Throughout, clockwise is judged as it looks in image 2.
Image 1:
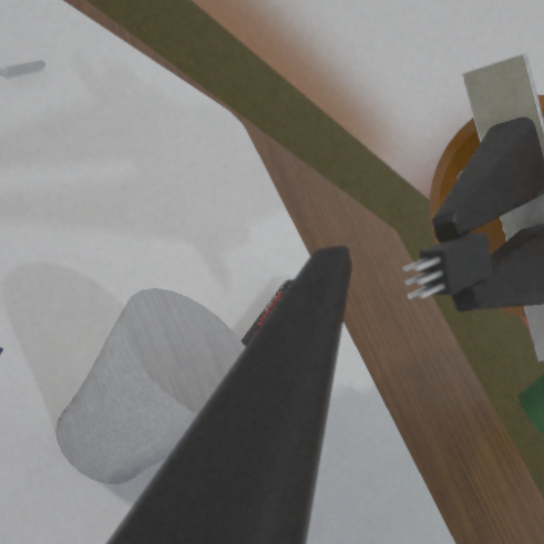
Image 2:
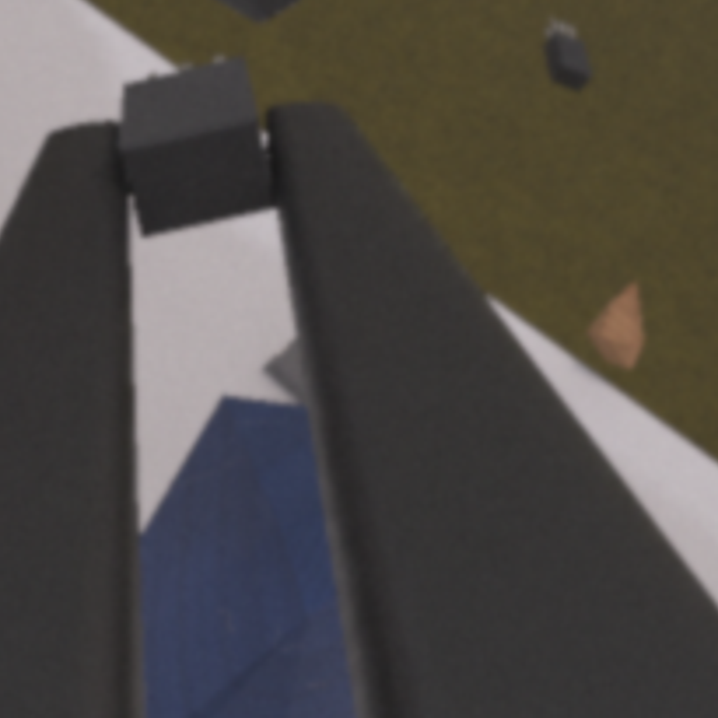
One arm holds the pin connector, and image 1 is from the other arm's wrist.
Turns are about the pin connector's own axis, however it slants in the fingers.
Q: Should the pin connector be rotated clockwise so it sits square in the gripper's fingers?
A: yes
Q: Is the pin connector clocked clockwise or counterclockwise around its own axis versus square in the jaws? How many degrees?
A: counterclockwise, 8 deg
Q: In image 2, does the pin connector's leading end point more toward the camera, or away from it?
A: away
